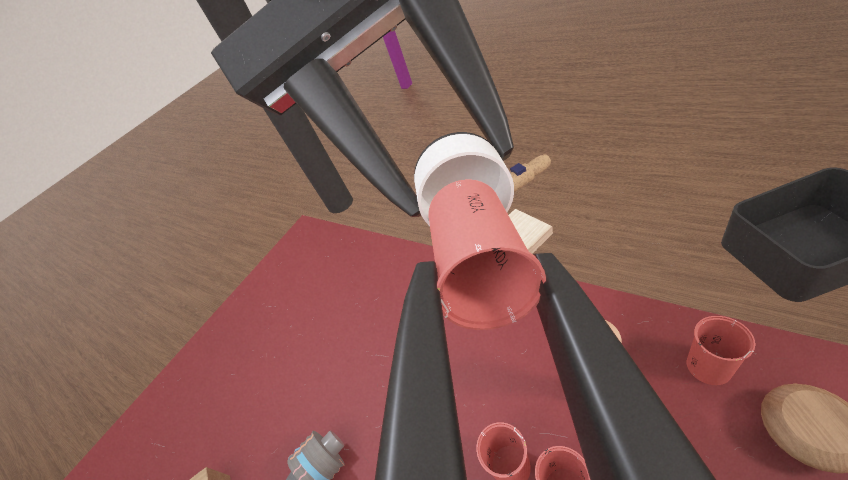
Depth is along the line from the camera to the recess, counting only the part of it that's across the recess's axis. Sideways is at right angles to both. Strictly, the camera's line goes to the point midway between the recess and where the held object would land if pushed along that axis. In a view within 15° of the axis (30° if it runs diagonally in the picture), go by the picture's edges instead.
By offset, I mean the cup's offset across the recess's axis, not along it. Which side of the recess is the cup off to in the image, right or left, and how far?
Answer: Left, 3.2 mm
